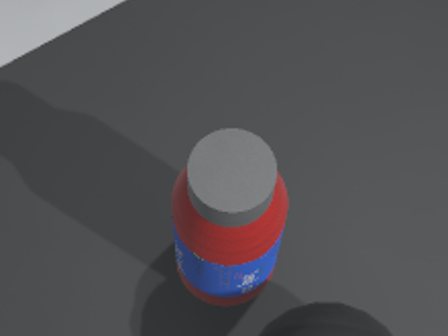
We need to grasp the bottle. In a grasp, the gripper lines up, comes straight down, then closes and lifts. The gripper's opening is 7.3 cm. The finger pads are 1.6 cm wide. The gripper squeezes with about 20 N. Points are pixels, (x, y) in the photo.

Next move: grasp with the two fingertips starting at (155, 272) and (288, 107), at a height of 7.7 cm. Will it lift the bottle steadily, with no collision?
Yes.
